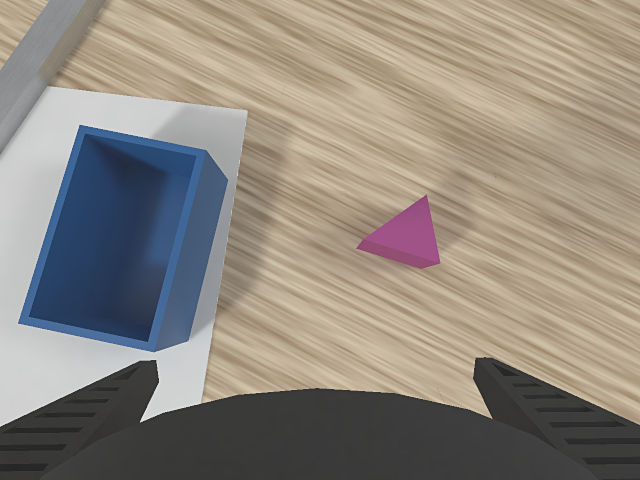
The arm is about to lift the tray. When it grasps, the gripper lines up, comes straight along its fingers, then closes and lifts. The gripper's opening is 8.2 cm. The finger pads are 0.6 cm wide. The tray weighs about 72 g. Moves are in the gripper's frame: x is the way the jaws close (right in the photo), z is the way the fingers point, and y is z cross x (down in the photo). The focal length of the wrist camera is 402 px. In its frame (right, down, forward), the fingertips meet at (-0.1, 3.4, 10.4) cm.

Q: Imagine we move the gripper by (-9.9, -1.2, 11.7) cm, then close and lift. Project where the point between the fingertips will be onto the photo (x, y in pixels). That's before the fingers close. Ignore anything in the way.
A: (128, 219)

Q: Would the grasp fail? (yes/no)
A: no

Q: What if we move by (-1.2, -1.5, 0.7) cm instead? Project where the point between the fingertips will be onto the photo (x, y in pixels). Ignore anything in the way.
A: (270, 303)

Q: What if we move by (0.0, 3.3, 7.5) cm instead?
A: (316, 335)

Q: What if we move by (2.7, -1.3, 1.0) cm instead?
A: (415, 306)

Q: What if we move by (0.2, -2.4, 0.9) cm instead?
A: (322, 270)

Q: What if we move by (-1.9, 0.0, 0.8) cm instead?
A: (248, 352)

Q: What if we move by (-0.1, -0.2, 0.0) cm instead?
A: (311, 364)

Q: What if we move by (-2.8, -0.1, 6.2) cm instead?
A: (247, 277)
